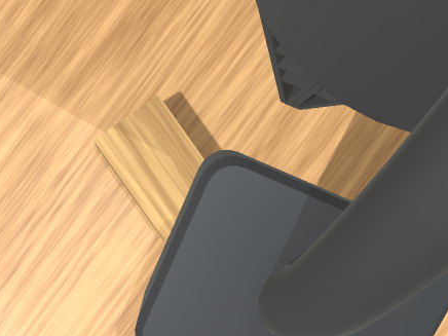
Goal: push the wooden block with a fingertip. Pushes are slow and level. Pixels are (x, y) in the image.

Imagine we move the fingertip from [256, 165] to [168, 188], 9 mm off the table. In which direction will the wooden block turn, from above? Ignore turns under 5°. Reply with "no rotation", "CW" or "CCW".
CW
